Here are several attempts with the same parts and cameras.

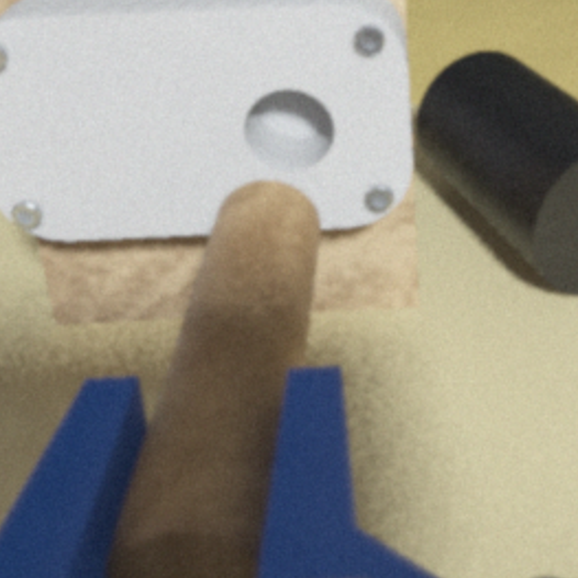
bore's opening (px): (289, 131)

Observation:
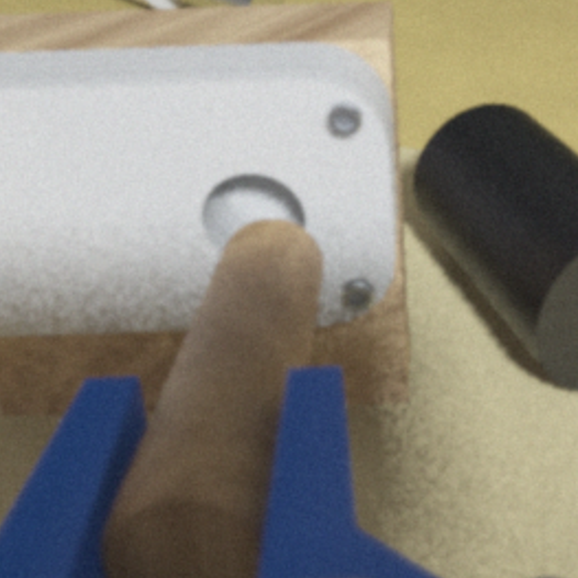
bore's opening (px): (253, 219)

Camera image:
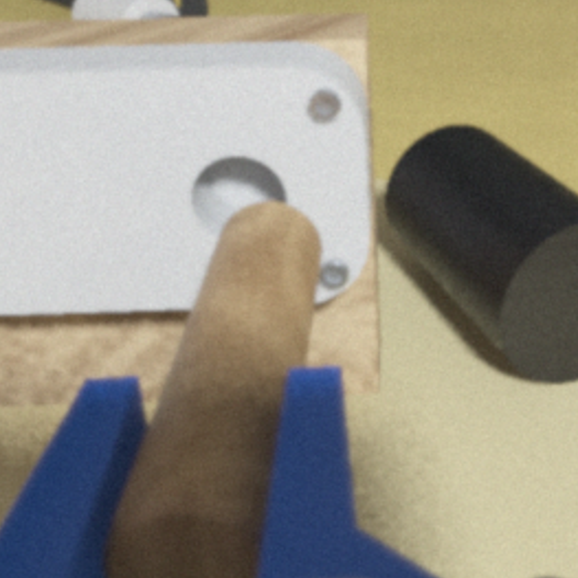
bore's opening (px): (239, 200)

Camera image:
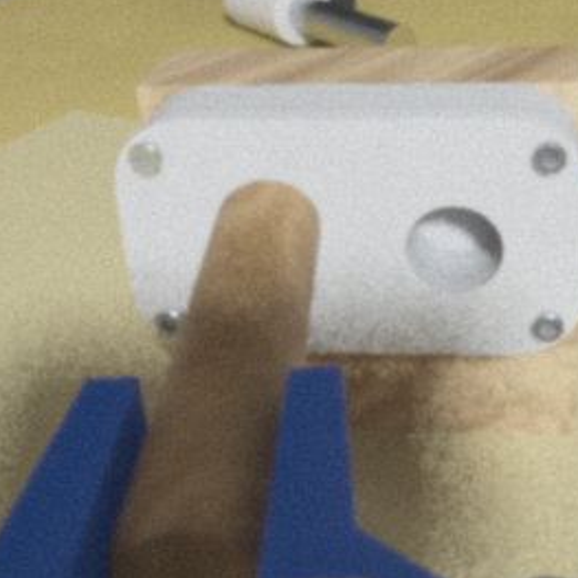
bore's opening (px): (454, 250)

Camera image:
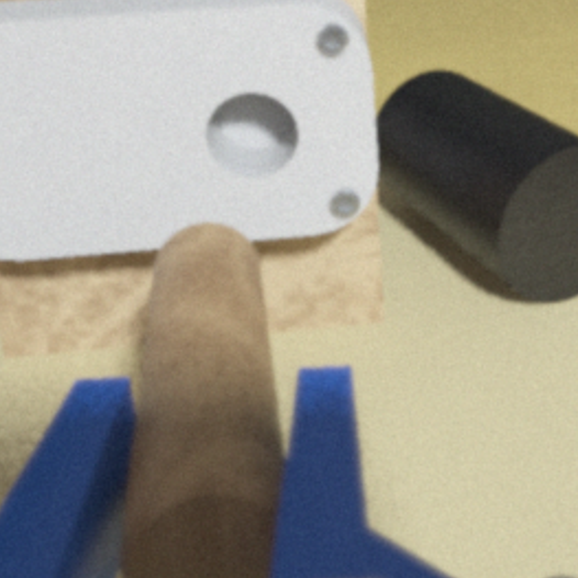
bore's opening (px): (252, 135)

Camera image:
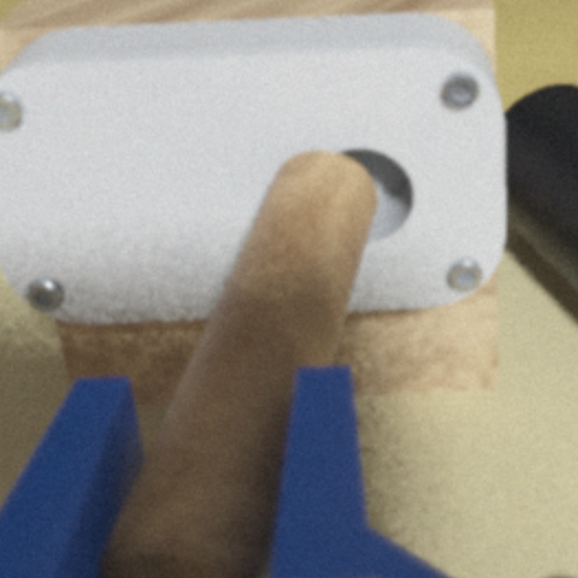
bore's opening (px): (360, 197)

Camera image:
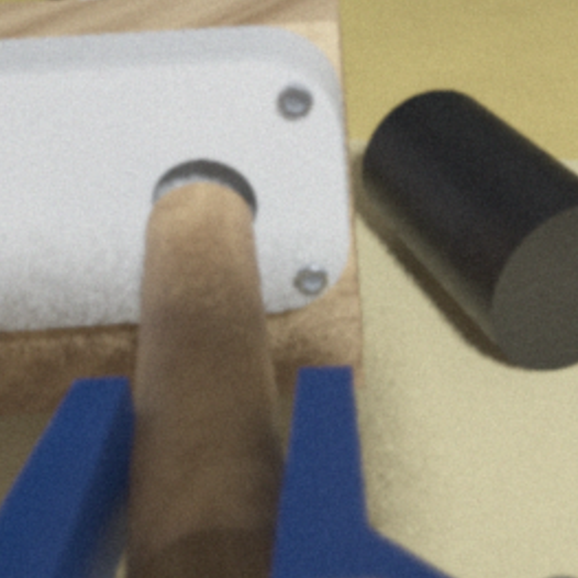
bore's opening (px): (204, 205)
